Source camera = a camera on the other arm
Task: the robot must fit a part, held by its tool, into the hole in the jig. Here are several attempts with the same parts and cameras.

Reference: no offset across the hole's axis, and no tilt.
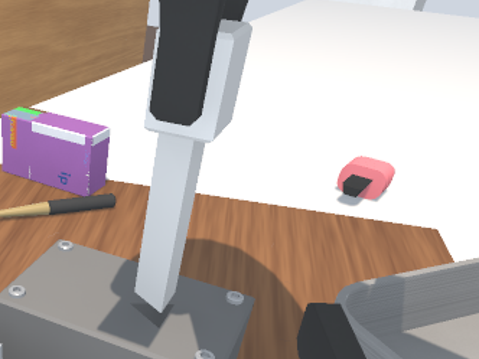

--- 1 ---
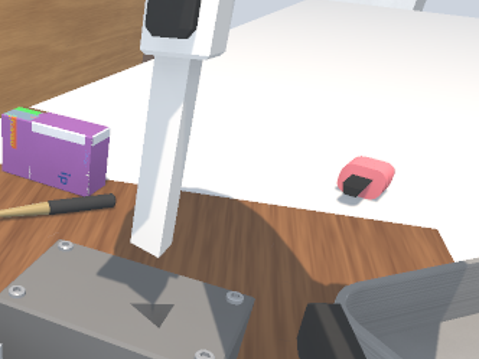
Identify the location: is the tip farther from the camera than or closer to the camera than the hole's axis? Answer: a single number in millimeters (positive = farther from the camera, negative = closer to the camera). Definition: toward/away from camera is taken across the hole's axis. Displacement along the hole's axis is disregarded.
5

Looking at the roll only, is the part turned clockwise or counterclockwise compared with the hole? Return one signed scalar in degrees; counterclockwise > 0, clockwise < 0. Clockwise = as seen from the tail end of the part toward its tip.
1

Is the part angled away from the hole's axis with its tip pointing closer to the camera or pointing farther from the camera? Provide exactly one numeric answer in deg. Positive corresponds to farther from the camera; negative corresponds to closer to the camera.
-7

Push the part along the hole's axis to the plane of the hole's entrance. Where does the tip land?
(144, 300)

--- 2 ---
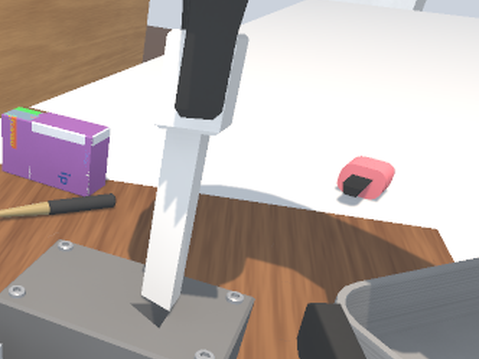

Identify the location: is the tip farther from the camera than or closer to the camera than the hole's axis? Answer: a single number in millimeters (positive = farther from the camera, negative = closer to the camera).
5

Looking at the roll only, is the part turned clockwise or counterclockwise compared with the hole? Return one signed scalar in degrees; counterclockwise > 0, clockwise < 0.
2

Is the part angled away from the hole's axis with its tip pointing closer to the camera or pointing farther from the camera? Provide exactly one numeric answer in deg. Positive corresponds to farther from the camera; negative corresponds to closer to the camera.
-10

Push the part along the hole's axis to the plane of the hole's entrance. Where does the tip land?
(162, 303)

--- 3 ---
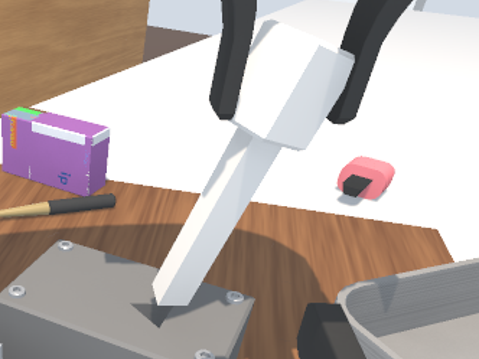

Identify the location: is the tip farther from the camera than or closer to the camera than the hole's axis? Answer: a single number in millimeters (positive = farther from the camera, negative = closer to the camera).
-1

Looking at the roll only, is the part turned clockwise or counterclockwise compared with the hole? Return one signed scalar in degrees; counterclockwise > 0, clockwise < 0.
-33

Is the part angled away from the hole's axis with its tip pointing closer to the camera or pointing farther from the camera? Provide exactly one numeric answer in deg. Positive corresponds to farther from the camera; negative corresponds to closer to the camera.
-8

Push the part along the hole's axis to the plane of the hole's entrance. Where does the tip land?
(162, 314)

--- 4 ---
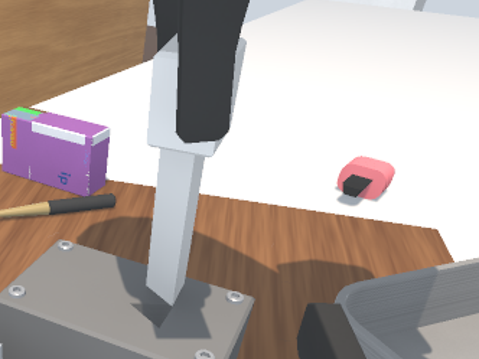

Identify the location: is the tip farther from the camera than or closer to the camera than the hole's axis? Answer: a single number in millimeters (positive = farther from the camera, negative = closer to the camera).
11

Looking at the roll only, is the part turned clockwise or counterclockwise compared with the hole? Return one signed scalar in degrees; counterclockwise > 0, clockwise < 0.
2

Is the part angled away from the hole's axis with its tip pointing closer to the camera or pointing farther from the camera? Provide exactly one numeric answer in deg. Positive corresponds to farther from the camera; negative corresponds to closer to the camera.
7

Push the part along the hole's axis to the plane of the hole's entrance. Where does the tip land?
(167, 293)

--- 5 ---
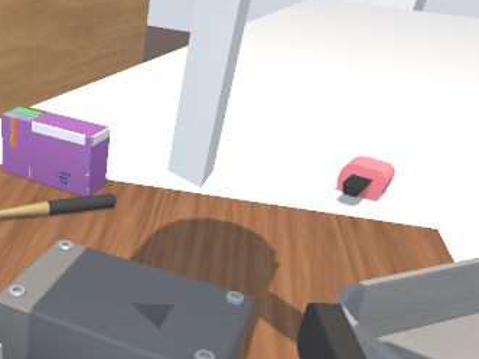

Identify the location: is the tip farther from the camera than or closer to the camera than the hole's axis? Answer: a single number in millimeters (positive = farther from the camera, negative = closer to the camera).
4

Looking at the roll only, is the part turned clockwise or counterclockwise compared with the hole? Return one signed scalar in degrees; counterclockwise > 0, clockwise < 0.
2

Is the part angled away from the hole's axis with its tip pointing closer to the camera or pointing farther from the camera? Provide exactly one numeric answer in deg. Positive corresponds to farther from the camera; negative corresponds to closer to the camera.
0

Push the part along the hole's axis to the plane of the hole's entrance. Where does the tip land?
(167, 306)

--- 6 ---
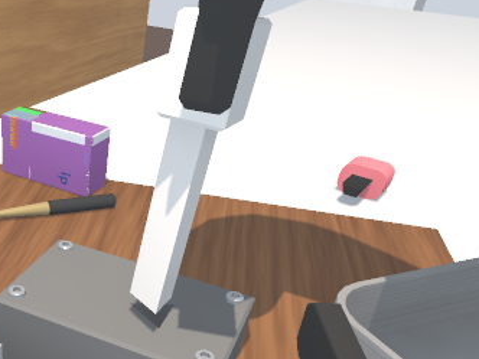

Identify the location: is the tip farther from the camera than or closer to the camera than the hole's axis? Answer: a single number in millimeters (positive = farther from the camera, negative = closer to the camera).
-5

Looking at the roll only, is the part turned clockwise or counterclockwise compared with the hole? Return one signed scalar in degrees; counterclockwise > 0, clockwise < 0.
-3

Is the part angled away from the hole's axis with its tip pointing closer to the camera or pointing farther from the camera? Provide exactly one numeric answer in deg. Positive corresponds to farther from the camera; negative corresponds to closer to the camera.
-6

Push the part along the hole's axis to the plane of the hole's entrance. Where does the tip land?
(148, 321)

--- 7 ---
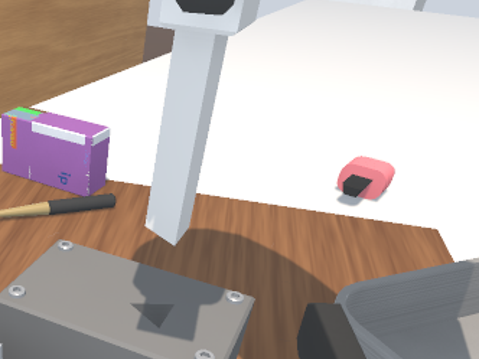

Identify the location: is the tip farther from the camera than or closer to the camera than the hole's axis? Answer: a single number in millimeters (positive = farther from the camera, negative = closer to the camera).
0

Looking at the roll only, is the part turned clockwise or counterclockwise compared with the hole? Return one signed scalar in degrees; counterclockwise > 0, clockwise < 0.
0

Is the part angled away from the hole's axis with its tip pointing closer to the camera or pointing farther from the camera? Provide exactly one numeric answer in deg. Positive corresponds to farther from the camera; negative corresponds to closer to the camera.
0

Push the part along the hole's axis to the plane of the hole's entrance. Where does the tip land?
(155, 311)
